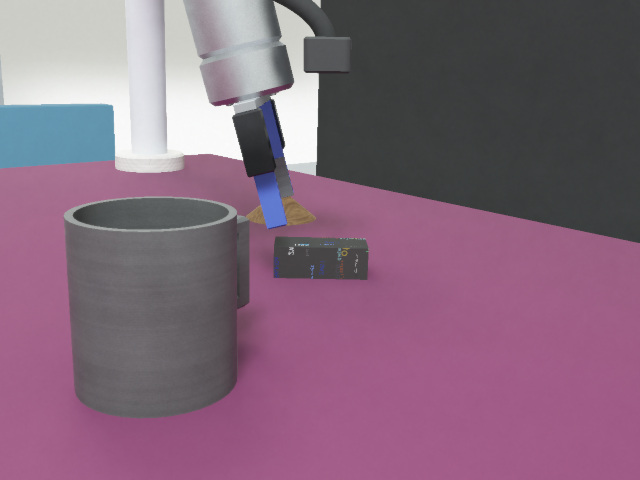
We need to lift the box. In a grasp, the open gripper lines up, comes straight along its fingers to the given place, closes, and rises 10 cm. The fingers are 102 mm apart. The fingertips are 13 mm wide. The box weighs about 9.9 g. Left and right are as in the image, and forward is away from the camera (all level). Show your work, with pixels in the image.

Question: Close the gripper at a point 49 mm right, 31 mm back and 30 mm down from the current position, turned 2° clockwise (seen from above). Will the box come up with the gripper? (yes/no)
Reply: Open fingertips: (350, 285) and (349, 244)
Their height above the table: 7 mm
Way in: clear.
The fingers overlap it by 17 mm from their tips.
Width at the pads: 28 mm
Once gripped, the pads press on it head-on.
Weight: about 9.9 g
Center of mass: (320, 257)
The pads can hold that.
Answer: yes
